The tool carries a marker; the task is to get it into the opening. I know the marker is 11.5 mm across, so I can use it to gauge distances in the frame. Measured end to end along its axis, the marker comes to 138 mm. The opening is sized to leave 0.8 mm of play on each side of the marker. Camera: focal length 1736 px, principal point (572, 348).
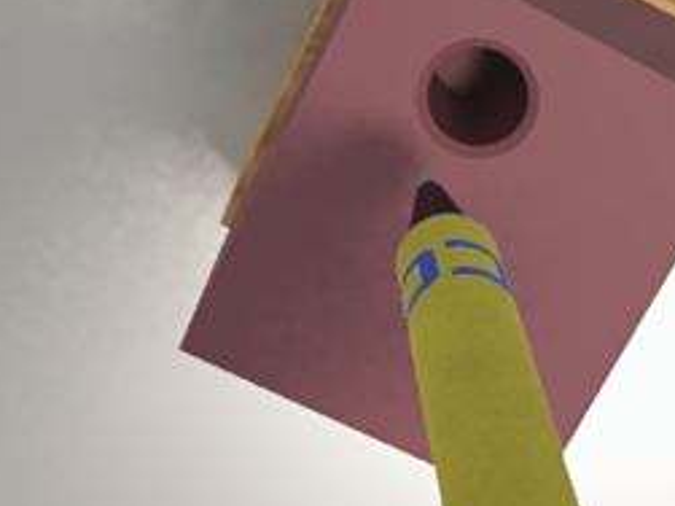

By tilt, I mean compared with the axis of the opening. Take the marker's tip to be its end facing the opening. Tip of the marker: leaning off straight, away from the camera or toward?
Toward

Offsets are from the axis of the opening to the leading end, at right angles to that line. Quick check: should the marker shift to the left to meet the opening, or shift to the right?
It should shift to the right.

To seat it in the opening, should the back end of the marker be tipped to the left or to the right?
left

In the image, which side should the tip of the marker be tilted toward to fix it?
Right

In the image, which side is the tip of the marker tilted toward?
Left

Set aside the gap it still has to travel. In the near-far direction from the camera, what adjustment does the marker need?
Move it nearer the camera.

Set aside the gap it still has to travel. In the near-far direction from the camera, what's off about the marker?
It's too far from the camera.
